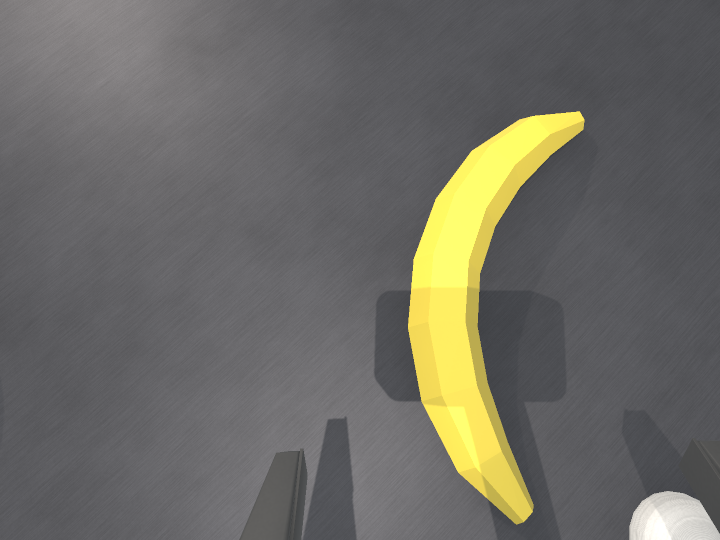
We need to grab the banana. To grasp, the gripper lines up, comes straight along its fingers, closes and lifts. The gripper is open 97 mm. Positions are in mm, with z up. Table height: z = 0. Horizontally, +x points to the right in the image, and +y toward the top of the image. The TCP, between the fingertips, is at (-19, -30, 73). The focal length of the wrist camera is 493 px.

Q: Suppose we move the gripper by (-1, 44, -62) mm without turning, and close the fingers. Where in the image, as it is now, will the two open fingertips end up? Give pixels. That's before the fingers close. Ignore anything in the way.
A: (327, 330) and (568, 323)

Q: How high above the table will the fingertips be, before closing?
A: 11 mm

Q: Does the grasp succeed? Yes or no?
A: Yes

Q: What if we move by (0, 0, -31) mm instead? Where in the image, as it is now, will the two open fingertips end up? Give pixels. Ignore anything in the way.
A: (319, 453) and (626, 445)

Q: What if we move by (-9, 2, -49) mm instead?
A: (299, 444) and (573, 437)
